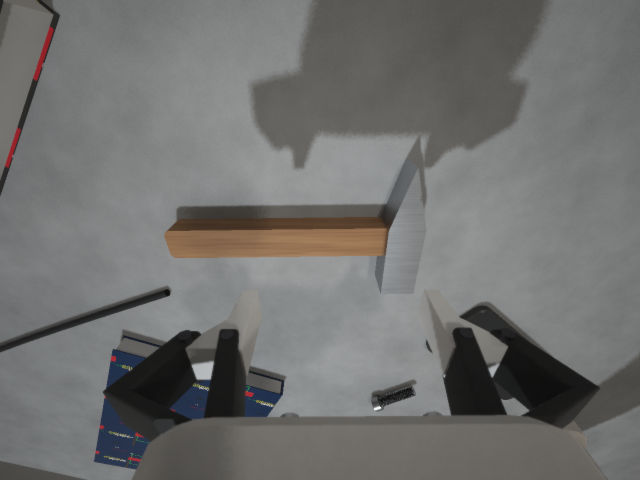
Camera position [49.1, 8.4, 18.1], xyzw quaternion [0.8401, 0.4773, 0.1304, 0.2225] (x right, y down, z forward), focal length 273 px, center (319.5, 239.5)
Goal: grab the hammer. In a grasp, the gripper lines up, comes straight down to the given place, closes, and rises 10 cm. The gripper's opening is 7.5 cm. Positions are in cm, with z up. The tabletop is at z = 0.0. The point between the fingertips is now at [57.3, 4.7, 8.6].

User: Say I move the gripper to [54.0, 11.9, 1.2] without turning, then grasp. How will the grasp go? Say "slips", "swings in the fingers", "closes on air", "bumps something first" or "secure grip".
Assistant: closes on air

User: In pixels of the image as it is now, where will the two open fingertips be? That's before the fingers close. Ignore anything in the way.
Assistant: [347, 131] and [476, 131]
